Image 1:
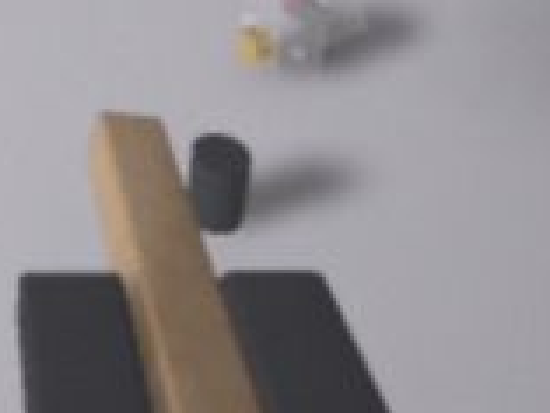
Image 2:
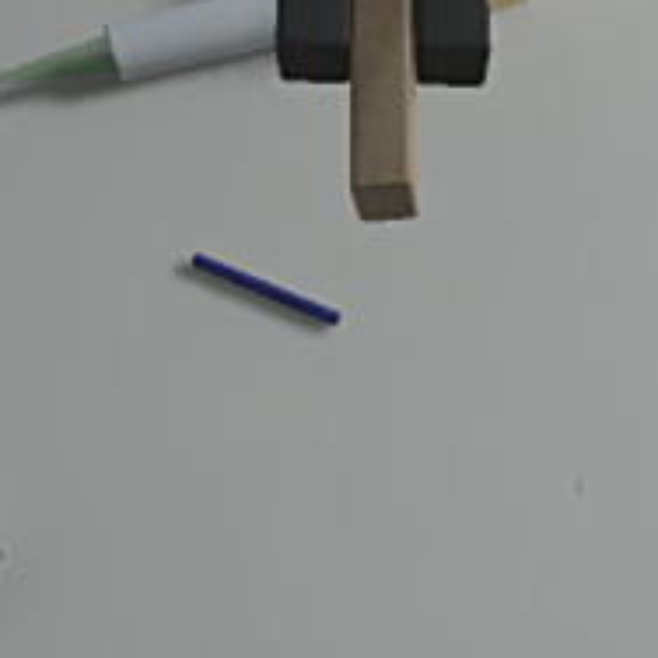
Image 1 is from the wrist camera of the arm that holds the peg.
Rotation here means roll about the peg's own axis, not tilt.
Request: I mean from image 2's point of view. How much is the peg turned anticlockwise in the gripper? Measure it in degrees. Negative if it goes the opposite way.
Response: +10
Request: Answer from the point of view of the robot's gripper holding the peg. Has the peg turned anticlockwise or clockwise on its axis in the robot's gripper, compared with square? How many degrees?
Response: clockwise, 10 degrees
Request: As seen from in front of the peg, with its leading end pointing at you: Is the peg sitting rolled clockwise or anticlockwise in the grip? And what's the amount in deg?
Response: anticlockwise, 10 degrees
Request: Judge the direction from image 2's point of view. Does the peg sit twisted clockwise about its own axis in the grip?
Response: no
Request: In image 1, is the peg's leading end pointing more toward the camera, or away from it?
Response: away
